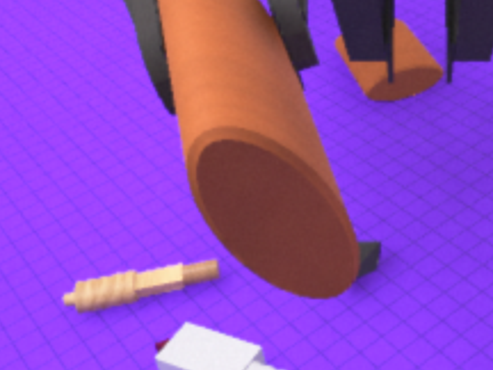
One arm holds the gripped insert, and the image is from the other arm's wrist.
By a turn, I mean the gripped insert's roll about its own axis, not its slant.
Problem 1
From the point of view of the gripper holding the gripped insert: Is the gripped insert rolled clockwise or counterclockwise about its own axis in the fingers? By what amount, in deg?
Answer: 12 degrees clockwise
